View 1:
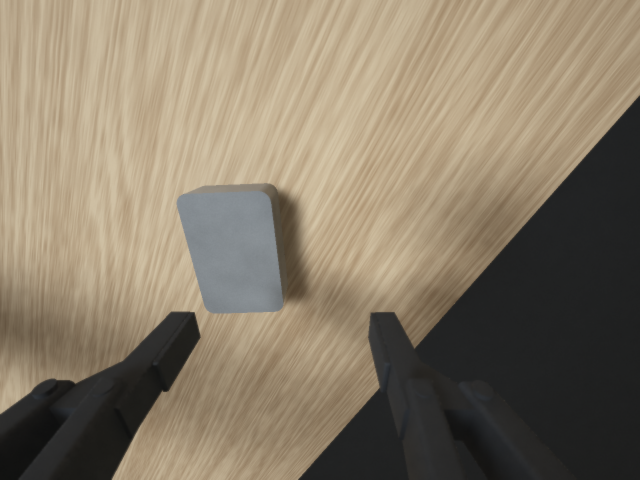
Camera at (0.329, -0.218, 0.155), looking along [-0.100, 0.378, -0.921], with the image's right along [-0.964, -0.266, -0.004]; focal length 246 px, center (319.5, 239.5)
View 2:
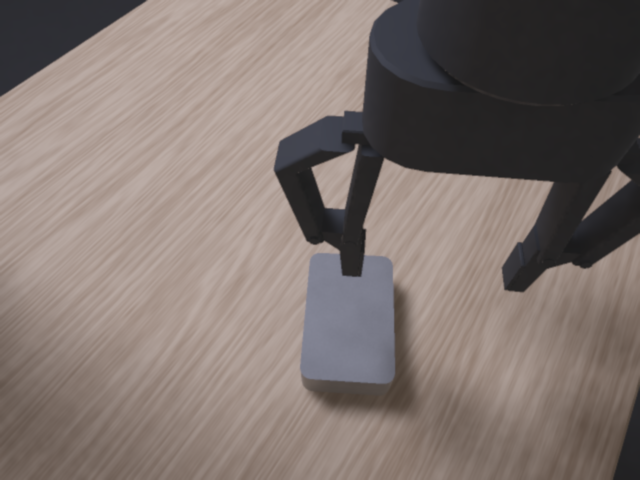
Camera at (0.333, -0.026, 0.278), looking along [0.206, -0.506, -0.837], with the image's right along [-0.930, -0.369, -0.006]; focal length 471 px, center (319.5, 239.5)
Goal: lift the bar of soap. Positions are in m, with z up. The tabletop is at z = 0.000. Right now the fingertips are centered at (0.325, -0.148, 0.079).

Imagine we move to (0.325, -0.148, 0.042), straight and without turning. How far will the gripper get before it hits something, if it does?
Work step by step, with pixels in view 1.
Path of the gripper's tip: (283, 324) to (293, 275)
Height above the table: 0.079 m to 0.042 m
Nothing is in the way.
Answer: All the way
